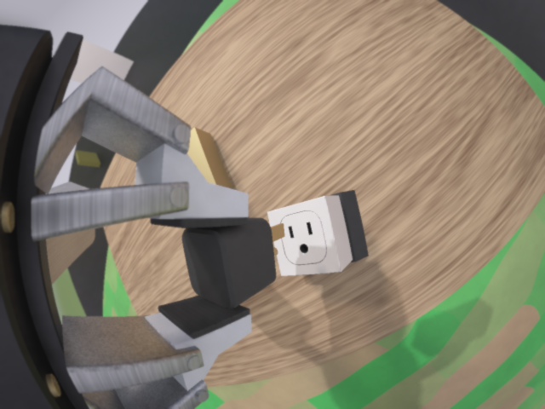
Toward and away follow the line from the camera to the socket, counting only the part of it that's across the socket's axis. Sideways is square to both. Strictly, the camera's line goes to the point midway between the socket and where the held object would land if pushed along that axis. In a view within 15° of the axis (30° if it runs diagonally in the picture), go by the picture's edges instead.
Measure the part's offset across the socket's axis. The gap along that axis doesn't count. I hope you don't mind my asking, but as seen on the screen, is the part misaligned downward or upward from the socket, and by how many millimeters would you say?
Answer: Upward, 4.6 mm
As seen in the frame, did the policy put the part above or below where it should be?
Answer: Above
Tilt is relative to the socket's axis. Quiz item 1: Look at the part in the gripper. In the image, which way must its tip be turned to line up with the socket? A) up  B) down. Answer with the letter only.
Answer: B
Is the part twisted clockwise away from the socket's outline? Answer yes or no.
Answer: Yes
